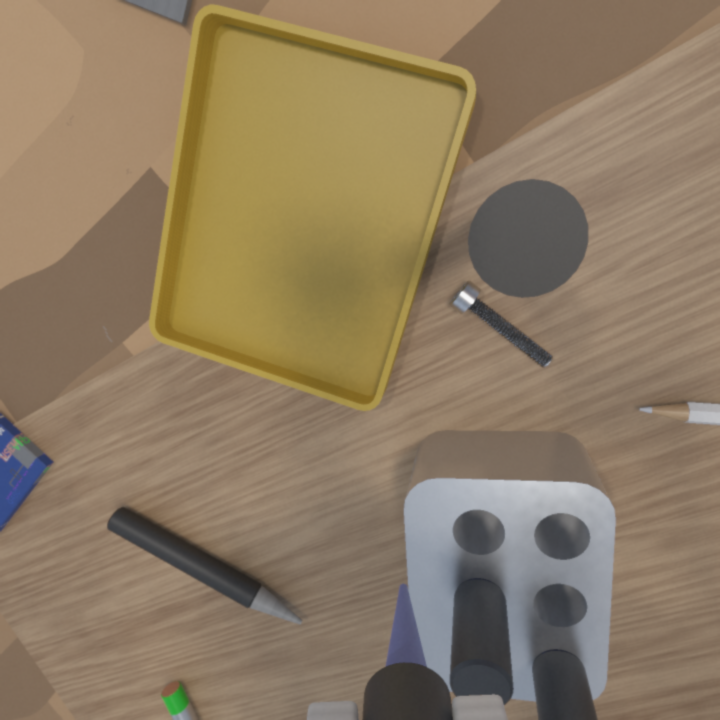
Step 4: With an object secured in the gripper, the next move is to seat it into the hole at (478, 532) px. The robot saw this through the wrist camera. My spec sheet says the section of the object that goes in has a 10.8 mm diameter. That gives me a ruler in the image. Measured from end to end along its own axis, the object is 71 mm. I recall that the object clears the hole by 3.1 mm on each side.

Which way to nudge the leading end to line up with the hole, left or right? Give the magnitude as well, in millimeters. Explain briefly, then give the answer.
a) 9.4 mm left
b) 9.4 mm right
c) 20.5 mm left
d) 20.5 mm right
Leading end at (403, 587), hole at (478, 532)
Gap along the axis ≈ 37.4 mm
Pushed straight in, it lands at (417, 513)
Its miss has a component of 62.6 px left
Scale that way ≈ 3.05 px/mm
Offset = 62.6 / 3.05 = 20.5 mm
Answer: d
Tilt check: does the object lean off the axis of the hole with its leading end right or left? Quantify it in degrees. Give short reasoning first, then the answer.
Leading end at (403, 587)
30 mm back along its center line: (406, 675)
If it were straight, that would be at (386, 679)
The difference has a component of 20.0 px right
At about 4.7 px/mm, that's 20.0 / 4.7 = 4.3 mm
Its tail end leans asin(4.3 / 30) = 8° that way, so its leading end points left
Answer: 8° left
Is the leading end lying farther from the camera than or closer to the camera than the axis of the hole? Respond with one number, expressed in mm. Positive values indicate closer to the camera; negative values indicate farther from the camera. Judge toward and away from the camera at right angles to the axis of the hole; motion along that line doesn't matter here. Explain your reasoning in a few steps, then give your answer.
Leading end at (403, 587), hole at (478, 532)
Gap along the axis ≈ 37.4 mm
Pushed straight in, it lands at (417, 513)
Its miss has a component of 10.8 px closer to the camera
Scale that way ≈ 2.64 px/mm
Offset = 10.8 / 2.64 = 4.1 mm
Answer: +4.1
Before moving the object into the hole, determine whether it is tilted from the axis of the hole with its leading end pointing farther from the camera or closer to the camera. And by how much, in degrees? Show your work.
If it were straight, the object would be seen about 39° from end-on
It's seen about 35° from end-on
Its tail end leans 39 - 35 = 4° closer to the camera, so its leading end points farther from the camera
Answer: 4° farther
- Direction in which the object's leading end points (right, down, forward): [0.06, -0.21, 0.98]
